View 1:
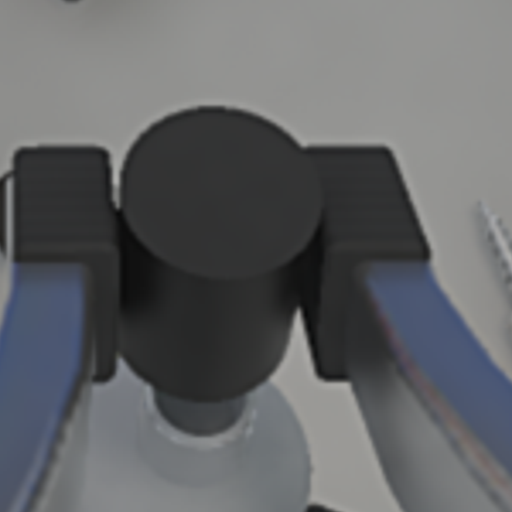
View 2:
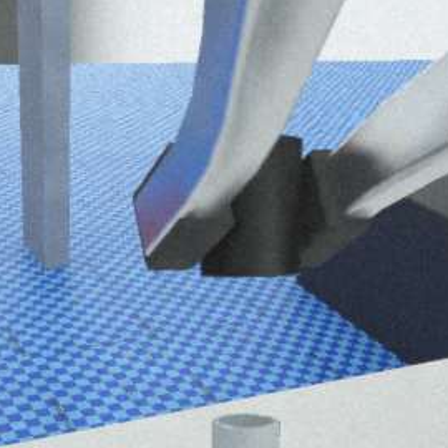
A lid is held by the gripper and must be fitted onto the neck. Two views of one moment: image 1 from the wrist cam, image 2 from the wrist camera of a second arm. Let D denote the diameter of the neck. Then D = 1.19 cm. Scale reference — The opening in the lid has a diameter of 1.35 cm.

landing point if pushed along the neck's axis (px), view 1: [177, 436]
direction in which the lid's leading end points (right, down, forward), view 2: [0.02, 0.98, 0.17]
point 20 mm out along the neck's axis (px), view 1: [218, 297]
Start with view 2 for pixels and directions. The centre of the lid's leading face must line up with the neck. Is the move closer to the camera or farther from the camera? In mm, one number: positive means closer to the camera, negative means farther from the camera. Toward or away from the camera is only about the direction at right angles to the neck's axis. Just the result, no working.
-5.4
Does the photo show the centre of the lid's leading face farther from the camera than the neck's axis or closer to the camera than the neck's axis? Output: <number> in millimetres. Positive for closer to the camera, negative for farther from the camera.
5.4
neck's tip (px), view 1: [200, 391]
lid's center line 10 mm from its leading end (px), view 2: [250, 212]
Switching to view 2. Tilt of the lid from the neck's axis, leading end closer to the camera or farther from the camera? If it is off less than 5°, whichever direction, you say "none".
none
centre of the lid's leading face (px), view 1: [199, 319]
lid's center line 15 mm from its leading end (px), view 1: [214, 228]
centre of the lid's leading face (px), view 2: [250, 276]
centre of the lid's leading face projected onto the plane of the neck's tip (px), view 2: [247, 427]
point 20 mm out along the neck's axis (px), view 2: [248, 305]
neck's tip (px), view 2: [245, 420]
